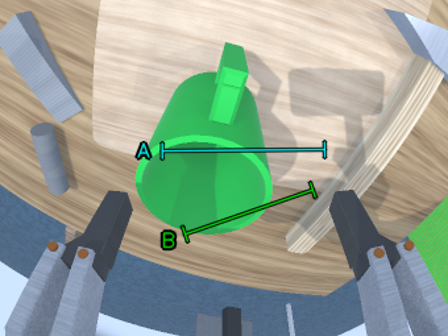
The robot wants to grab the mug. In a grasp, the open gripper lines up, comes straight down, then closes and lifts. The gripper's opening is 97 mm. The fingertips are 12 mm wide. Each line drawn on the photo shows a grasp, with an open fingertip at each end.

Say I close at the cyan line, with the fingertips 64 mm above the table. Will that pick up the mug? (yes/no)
no
